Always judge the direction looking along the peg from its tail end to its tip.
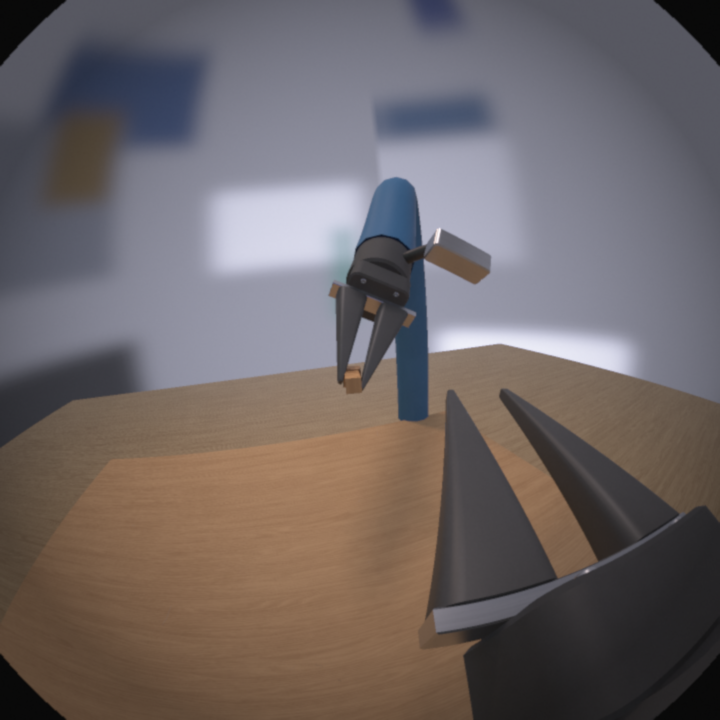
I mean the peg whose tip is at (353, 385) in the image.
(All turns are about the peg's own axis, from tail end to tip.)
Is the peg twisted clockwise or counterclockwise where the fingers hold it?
Clockwise
